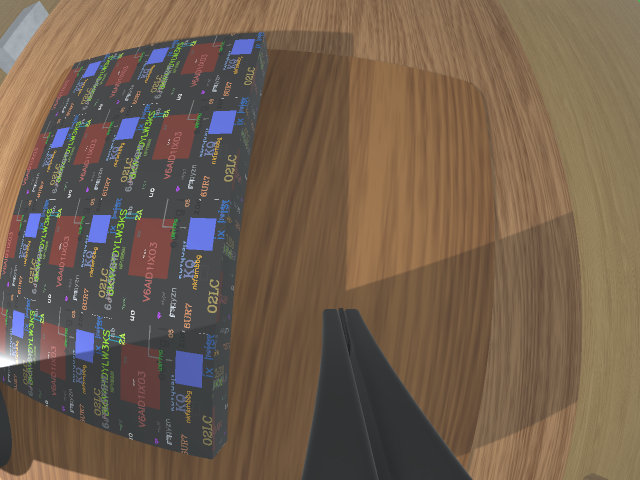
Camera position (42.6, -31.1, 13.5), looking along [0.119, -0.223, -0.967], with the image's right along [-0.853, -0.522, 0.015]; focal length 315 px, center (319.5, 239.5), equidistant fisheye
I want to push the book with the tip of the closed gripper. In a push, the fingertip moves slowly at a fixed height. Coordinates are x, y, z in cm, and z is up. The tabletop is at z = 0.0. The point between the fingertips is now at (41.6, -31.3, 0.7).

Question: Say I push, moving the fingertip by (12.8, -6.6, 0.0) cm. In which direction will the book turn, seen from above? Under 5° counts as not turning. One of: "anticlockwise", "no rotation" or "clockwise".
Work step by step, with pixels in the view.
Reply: The push goes from (339, 328) to (201, 88).
In the view, it goes mostly up.
The center of mass is at (108, 206). Projected to the push's height, it's at (112, 209).
The push's line passes right of the center of mass.
Pushing up, right of the center of mass, turns it counterclockwise.
Answer: anticlockwise
